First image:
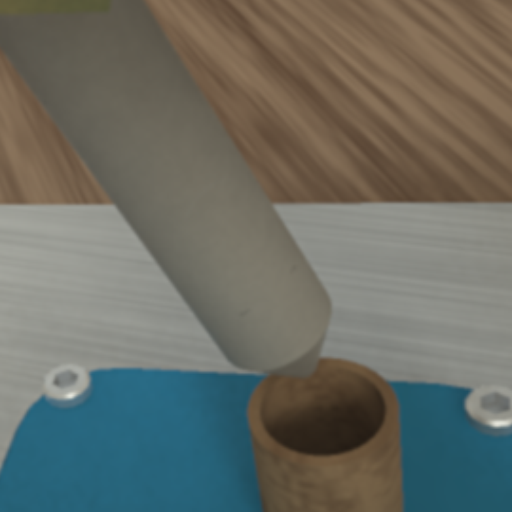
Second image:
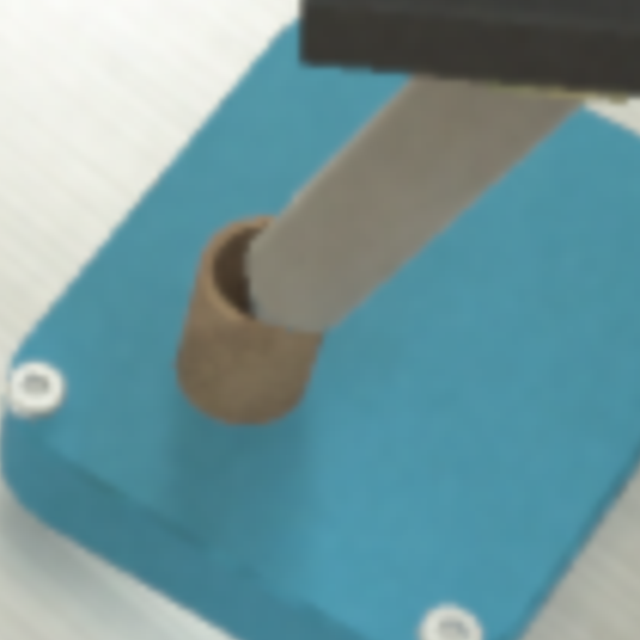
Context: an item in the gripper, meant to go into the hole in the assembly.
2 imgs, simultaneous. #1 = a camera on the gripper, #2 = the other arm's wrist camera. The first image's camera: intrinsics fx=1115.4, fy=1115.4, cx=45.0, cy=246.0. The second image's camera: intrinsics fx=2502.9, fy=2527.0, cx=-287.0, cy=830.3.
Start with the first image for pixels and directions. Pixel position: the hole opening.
(321,409)

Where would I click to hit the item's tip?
(305,368)

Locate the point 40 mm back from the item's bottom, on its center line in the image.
(108,77)

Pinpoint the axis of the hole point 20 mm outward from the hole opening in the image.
(306,253)

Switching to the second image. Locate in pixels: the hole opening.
(270,273)

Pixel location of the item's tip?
(263,312)

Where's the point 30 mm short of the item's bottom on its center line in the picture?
(428,155)

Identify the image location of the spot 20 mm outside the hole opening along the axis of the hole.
(309,143)

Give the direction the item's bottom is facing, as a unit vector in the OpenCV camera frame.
[-0.31, 0.29, 0.91]

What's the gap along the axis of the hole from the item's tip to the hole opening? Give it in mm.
1 mm

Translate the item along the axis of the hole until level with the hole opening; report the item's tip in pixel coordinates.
(262,315)

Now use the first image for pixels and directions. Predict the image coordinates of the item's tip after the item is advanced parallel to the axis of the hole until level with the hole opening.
(305,372)

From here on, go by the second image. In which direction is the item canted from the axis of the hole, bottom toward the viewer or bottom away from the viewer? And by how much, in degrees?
Away, 1°

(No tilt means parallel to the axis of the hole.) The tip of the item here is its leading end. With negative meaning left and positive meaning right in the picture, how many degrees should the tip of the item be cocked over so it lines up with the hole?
20°

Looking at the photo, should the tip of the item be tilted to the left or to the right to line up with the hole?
To the right.

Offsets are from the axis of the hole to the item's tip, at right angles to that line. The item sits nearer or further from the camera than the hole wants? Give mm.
Nearer, 5 mm.

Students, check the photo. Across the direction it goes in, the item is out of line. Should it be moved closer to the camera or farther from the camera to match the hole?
Farther

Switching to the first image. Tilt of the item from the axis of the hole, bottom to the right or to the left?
Right

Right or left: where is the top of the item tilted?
left

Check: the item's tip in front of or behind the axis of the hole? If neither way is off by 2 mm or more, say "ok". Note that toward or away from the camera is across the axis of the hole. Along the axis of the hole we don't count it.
Behind

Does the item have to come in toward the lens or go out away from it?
in
